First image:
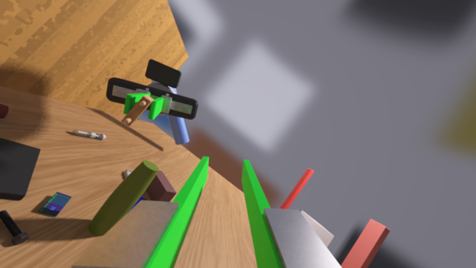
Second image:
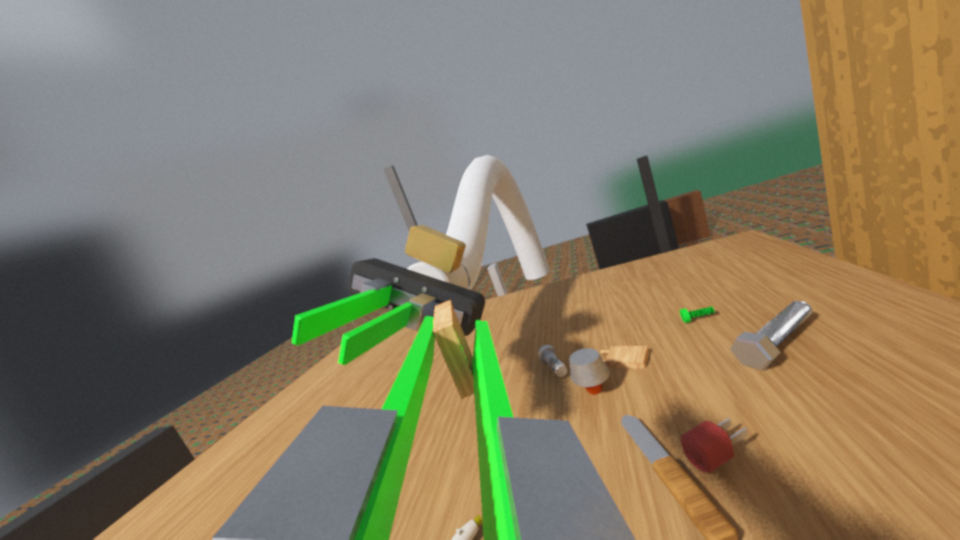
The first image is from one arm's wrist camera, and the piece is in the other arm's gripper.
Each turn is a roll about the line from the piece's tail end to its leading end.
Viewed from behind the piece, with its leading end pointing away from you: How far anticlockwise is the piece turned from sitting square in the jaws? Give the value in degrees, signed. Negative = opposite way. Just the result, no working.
26

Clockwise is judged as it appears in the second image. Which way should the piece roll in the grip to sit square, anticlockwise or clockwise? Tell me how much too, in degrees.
26° clockwise
